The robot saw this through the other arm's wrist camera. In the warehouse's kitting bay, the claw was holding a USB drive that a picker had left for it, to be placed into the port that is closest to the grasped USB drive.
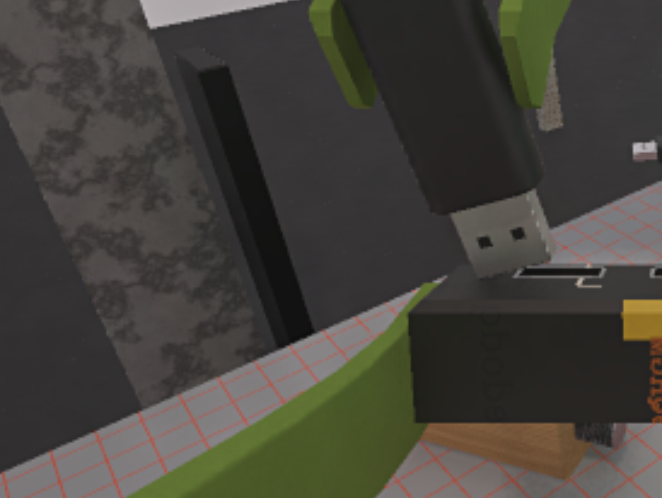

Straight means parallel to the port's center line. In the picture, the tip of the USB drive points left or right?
right

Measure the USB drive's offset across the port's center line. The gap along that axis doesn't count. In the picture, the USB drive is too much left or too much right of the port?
Too much left

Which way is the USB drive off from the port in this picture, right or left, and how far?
Left, 6.4 mm

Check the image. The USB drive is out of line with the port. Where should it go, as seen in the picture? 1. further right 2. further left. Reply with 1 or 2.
1

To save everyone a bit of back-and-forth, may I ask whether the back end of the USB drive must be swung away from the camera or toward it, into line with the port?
Away

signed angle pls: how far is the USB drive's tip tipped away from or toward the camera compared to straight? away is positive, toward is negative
+7°
